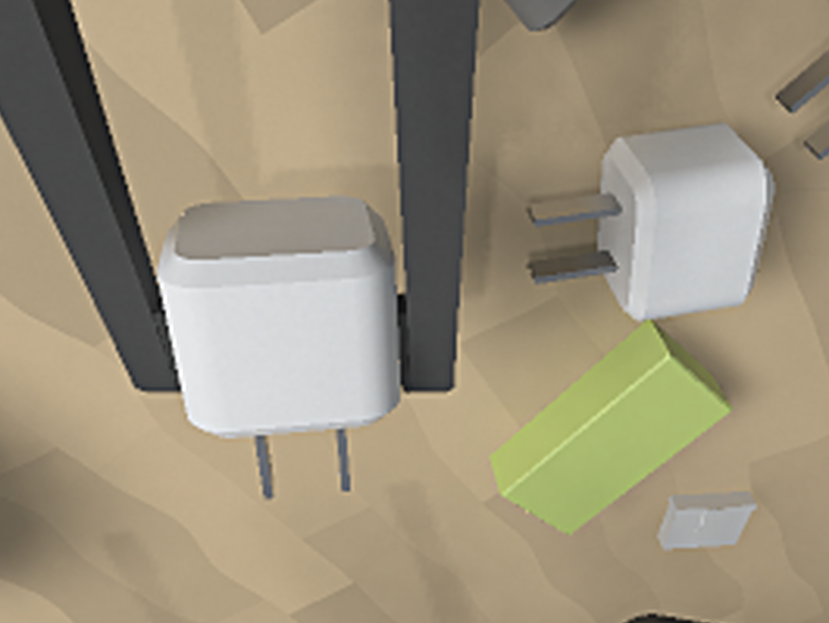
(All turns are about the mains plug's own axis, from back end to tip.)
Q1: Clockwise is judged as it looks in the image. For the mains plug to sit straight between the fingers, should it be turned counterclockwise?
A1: no
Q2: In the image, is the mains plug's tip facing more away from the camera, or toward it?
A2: away
